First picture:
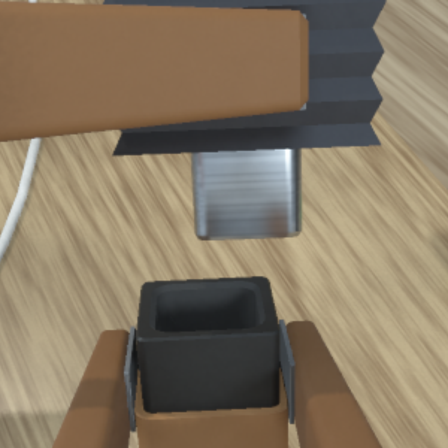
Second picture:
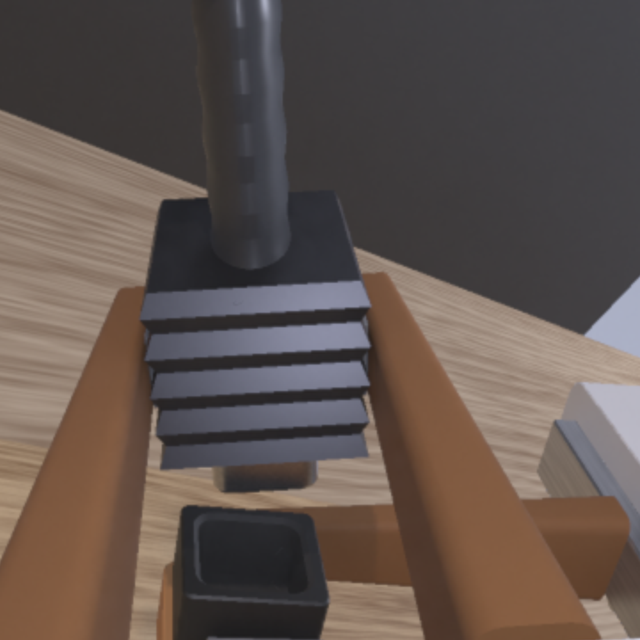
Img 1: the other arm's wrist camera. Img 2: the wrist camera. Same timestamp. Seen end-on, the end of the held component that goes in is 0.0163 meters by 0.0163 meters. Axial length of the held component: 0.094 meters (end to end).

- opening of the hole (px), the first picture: (206, 305)
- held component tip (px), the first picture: (248, 231)
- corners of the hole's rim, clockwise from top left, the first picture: (156, 286), (253, 282), (261, 325), (153, 330)
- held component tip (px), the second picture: (264, 462)
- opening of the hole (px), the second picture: (252, 551)
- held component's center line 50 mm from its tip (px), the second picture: (245, 152)
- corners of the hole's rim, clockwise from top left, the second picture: (198, 514), (298, 521), (311, 590), (201, 584)
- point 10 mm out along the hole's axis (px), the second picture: (262, 501)
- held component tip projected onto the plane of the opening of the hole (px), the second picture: (252, 523)
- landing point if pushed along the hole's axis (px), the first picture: (249, 304)
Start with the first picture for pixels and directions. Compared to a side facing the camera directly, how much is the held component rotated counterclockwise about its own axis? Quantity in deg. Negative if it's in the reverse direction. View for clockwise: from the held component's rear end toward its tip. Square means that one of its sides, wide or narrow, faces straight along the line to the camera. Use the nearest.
+0.3
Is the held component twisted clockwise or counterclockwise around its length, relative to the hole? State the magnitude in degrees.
clockwise, 2.9°
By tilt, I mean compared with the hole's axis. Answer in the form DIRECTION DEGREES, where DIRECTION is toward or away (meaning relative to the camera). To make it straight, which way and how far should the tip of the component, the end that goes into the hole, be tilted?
away 12.1
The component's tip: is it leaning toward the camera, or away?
toward
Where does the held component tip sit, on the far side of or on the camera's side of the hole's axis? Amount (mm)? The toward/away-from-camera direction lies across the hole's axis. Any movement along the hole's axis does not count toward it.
0 mm
